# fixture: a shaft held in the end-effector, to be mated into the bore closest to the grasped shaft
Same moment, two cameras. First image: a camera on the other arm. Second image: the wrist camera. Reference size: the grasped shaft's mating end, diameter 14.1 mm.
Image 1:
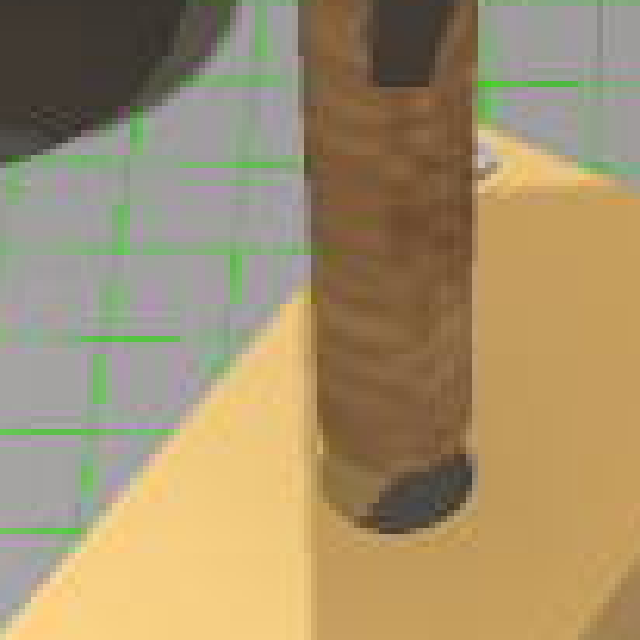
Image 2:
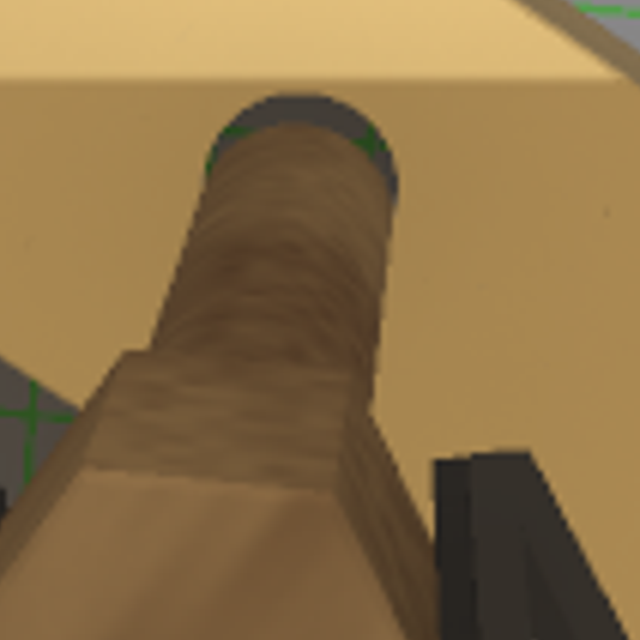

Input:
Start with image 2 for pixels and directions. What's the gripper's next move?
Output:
It's lined up and straight, so push it straight in.
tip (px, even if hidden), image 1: [394, 425]
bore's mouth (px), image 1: [396, 471]
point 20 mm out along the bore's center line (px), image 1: [389, 330]
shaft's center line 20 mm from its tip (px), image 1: [392, 283]
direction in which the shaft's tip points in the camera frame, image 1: [0.03, 0.58, 0.82]
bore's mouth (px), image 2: [300, 188]
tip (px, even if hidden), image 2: [296, 210]
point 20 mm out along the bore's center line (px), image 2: [291, 258]
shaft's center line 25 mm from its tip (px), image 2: [273, 314]
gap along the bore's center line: 0.0068 m
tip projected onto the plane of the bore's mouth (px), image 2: [299, 188]
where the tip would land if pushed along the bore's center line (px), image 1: [397, 471]

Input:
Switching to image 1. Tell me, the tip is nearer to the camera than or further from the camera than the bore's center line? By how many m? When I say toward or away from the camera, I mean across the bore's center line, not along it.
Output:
0.0000 m
